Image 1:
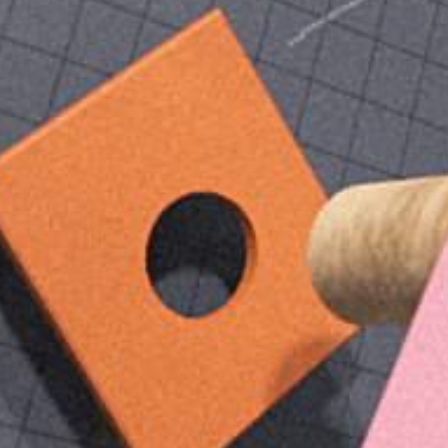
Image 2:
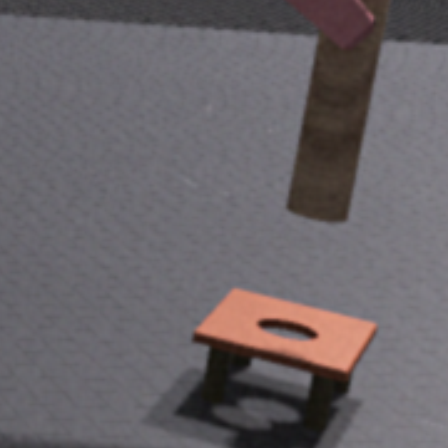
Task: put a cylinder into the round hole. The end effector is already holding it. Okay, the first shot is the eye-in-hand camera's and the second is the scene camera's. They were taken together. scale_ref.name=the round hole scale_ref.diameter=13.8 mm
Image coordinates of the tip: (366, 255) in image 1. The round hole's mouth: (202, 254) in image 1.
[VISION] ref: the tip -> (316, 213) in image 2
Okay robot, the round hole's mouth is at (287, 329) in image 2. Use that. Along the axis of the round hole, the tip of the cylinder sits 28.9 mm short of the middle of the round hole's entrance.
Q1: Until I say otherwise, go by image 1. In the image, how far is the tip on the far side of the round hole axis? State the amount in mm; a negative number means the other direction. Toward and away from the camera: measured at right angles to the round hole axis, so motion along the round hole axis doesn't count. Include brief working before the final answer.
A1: Image 1: tip at (366, 255), round hole at (202, 254)
Image 2: tip at (316, 213), round hole at (287, 329)
Let g be the gap along the axis, d the offset away from image 1's camera, and s the offset downward in image 1
s ≈ 0.3 mm
In image 1 it looks 15.9 mm out along the axis: 0.46 g + 0.89 d = 15.9
In image 2 it looks 26.9 mm out along the axis: 0.95 g - 0.2 d - 0.22 s = 26.9
Solving: g = 29.0 mm, d = 2.9 mm
Answer: 2.9
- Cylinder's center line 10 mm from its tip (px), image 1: (423, 251)
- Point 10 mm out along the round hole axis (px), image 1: (246, 254)
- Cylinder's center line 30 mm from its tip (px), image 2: (341, 85)
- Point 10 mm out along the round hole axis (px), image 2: (294, 288)
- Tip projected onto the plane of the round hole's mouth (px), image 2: (295, 334)
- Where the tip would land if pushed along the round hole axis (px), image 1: (227, 257)
